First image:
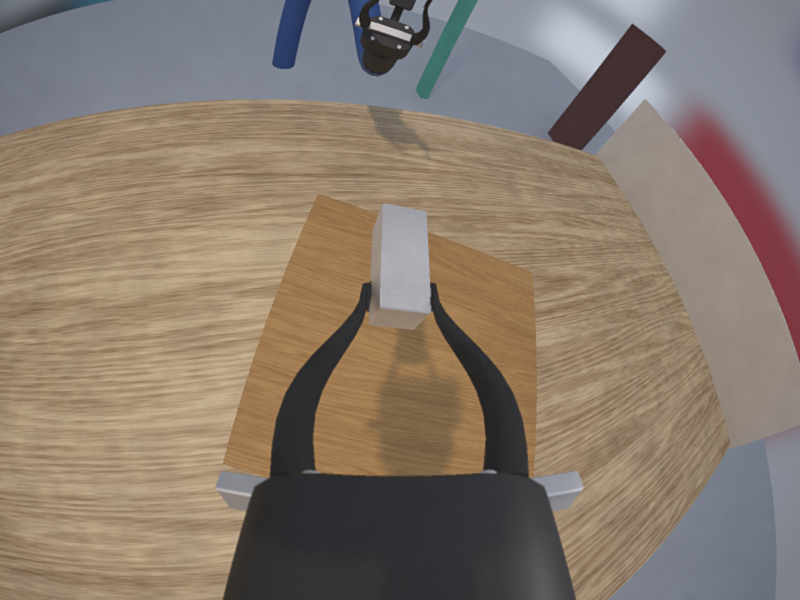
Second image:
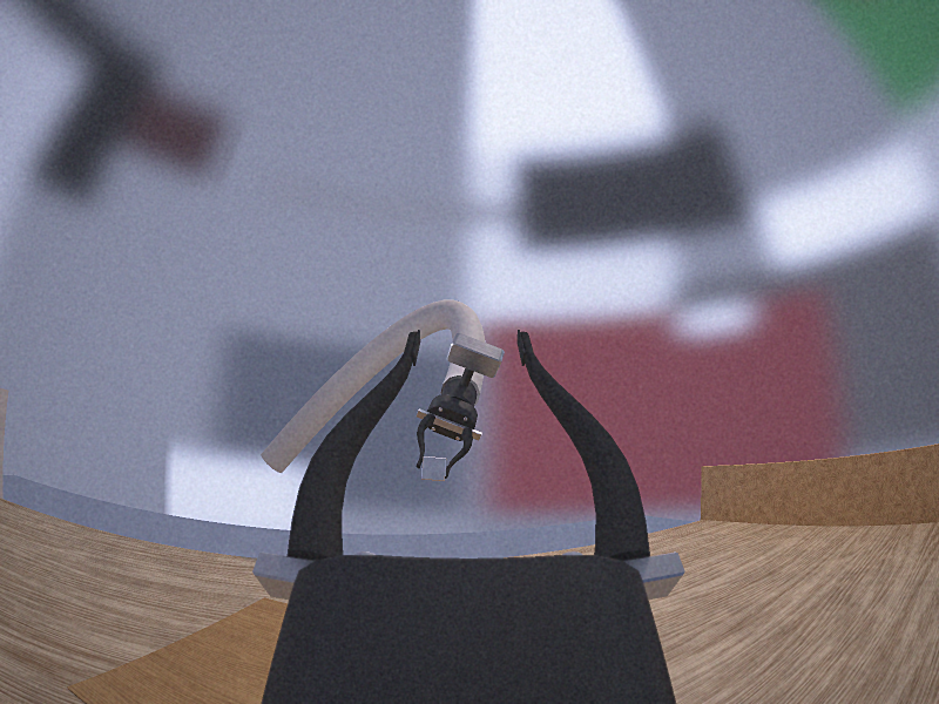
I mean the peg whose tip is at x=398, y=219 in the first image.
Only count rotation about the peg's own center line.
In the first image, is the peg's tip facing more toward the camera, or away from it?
away
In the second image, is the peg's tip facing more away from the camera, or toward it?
toward
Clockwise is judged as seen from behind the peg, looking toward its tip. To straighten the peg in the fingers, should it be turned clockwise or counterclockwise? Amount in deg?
counterclockwise, 16.3 degrees
